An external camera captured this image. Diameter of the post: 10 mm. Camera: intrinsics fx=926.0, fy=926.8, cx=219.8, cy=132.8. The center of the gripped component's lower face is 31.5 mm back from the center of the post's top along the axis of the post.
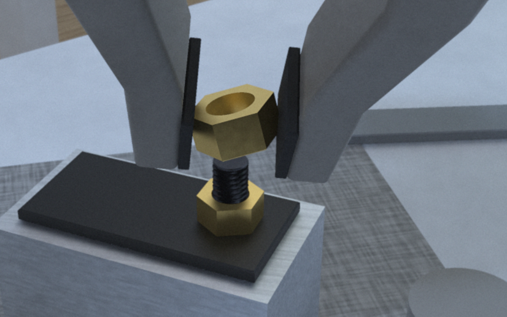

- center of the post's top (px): [230, 159]
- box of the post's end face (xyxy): [212, 150, 248, 169]
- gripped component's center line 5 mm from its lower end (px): [234, 118]
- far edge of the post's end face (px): [230, 150]
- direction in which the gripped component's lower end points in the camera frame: [0.24, 0.88, 0.41]
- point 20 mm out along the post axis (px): [230, 93]
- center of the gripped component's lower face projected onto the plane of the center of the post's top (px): [239, 260]
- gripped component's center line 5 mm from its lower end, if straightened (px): [240, 119]
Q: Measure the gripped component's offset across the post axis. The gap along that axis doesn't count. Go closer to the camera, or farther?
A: Farther.
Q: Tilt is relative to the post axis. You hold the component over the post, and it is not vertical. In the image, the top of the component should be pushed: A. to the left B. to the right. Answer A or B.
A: B
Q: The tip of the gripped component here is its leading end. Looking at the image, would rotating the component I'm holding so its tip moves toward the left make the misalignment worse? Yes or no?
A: No
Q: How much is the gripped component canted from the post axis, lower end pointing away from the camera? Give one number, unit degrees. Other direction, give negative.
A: -4
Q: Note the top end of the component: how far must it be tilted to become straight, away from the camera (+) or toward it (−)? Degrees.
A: -4°
